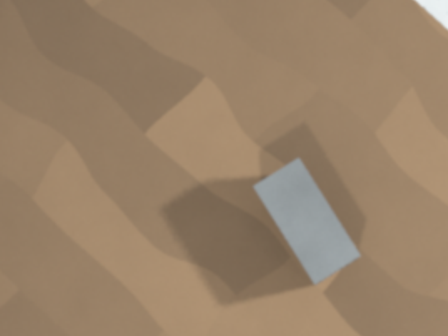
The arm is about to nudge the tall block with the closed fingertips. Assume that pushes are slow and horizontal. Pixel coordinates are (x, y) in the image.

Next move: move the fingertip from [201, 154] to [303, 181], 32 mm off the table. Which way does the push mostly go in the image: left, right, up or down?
right

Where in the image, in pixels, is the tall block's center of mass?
[307, 225]

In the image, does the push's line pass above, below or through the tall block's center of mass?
Above it

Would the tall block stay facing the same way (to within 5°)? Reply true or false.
false
